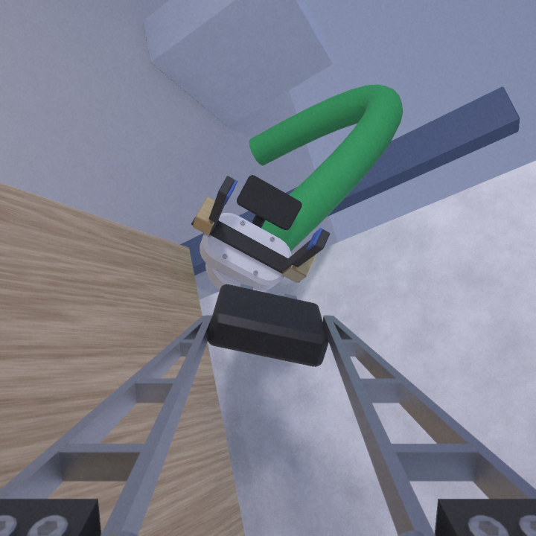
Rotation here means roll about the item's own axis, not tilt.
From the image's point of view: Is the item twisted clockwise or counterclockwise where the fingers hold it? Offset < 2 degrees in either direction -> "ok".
clockwise
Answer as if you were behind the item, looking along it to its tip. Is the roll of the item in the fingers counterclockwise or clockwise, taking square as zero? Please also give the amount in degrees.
clockwise, 13 degrees
